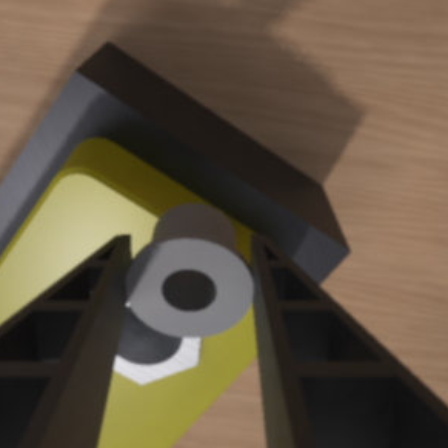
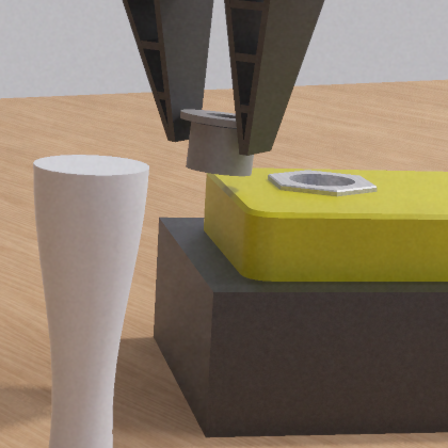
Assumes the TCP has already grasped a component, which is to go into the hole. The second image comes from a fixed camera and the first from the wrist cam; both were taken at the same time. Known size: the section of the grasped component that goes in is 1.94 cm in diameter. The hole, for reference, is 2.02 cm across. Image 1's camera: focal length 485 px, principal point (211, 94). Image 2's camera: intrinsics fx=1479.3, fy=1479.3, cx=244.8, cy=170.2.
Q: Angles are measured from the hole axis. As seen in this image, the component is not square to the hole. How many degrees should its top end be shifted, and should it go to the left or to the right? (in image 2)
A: 4 degrees, to the left
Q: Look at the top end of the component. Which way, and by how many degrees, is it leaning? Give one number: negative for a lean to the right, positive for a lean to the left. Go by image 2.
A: -4°
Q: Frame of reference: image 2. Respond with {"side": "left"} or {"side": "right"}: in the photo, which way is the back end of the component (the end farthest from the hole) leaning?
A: {"side": "right"}
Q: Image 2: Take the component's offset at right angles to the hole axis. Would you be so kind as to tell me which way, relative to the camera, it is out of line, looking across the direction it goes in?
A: Toward the camera
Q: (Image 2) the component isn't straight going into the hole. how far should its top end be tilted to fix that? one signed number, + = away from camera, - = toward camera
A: -3°
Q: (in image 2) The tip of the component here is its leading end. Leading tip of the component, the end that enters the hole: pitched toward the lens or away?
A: Toward the lens
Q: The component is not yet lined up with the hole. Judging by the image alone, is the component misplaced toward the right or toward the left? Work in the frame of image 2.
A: Toward the left
